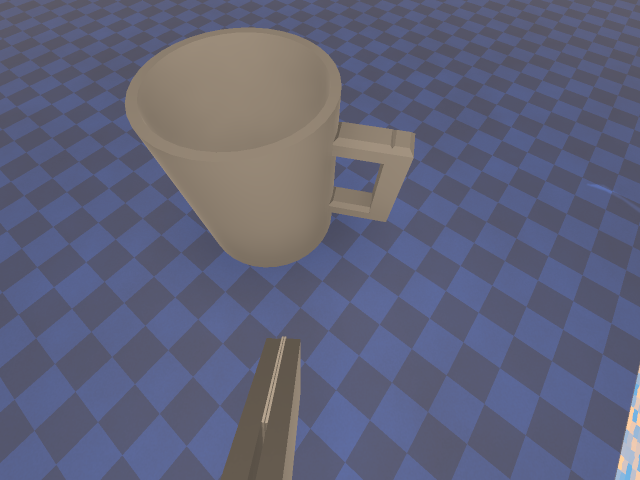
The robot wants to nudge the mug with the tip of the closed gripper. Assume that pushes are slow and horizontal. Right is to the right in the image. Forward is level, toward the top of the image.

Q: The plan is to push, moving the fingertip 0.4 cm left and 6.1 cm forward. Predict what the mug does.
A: It slides along with almost no turn.

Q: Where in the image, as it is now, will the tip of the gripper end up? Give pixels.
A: (283, 217)

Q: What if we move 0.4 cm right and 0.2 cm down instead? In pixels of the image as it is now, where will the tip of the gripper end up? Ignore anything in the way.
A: (297, 362)

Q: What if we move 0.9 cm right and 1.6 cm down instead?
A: (311, 364)

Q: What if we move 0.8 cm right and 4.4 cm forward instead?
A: (310, 250)

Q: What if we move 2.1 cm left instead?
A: (225, 362)

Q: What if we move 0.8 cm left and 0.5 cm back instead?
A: (261, 377)
